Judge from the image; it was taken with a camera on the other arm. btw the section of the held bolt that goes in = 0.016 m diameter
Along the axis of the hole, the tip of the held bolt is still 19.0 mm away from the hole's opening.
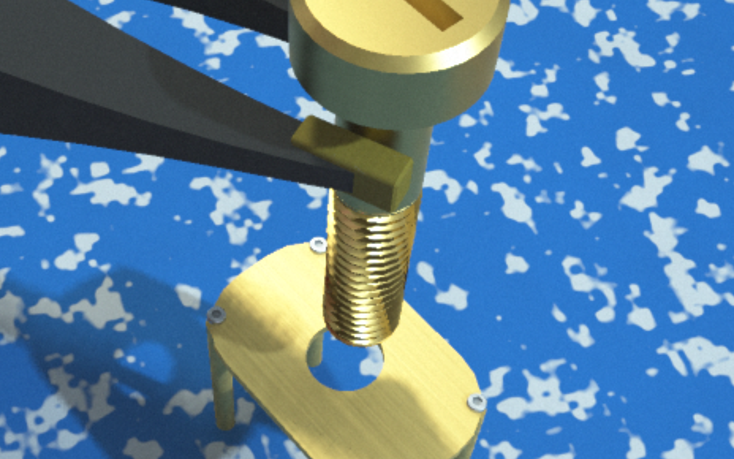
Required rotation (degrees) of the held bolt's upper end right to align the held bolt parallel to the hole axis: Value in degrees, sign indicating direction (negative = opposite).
0
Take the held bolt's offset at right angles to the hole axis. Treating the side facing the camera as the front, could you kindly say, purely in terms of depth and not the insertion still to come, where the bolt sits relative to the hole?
In front of it
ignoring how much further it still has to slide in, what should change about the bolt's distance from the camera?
make it farther
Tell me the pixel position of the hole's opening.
[345, 356]
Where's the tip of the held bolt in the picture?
[360, 315]
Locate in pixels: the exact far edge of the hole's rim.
[348, 322]
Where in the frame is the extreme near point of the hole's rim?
[341, 390]
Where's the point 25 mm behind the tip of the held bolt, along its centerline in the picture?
[369, 244]
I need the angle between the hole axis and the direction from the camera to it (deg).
29
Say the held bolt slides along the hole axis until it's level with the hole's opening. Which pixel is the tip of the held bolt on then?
[355, 360]
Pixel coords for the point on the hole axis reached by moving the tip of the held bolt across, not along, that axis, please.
[349, 310]
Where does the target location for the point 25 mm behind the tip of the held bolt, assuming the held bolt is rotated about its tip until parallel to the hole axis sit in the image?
[369, 244]
